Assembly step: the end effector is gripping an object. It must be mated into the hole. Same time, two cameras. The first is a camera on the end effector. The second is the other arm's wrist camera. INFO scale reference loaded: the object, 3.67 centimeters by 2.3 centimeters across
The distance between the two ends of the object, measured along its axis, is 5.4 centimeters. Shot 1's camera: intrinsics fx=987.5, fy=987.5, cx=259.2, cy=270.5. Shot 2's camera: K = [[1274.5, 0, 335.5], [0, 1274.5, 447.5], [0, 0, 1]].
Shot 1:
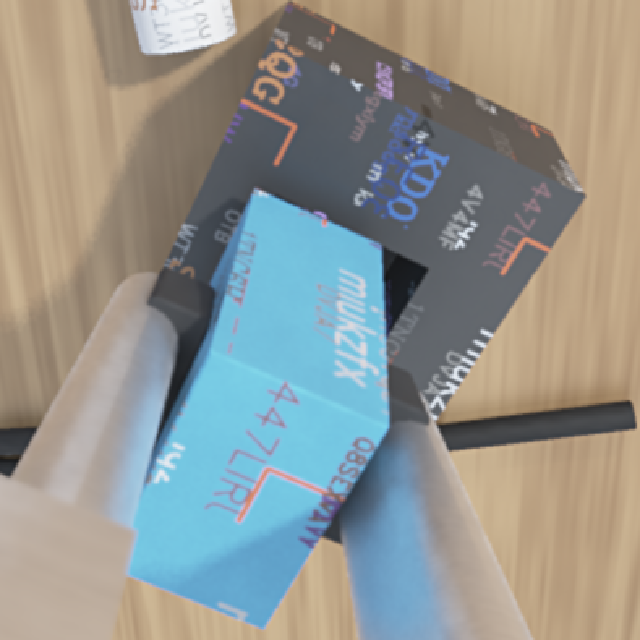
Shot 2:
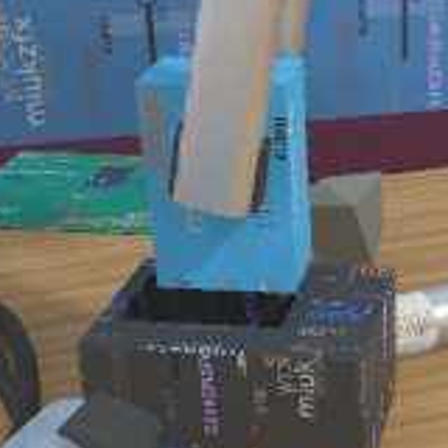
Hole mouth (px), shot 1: (297, 330)
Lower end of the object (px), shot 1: (273, 304)
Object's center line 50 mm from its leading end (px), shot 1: (241, 483)
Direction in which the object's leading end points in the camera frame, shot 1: [0.09, -0.43, 0.90]
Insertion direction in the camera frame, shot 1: [0.11, -0.42, 0.90]
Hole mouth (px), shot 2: (212, 300)
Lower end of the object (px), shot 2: (236, 272)
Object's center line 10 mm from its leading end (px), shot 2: (233, 237)
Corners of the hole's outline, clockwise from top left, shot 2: (150, 274), (304, 281), (280, 328), (116, 319)
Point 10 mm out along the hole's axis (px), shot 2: (209, 264)
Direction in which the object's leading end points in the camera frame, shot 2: [0.03, 0.85, 0.52]
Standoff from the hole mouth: 5.1 mm
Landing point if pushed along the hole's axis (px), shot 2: (237, 290)
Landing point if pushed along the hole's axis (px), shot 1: (276, 291)

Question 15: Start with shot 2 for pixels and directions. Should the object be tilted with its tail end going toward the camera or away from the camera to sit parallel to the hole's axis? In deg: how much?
Away, 1°

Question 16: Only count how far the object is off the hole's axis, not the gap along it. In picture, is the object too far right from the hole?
Yes

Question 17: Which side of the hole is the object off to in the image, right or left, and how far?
Right, 6.8 mm

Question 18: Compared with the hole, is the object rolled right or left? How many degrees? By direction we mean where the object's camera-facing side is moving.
Right, 1°

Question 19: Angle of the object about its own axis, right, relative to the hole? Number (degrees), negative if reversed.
1

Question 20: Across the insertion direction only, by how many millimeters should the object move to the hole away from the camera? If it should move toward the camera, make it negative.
-5.1 mm

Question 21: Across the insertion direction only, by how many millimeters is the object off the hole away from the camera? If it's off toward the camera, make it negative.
+5.1 mm

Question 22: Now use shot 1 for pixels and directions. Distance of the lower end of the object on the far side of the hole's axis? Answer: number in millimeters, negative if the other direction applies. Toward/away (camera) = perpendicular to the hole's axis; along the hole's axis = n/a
-6.8

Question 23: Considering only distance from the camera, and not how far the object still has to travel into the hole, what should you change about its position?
Move it farther from the camera
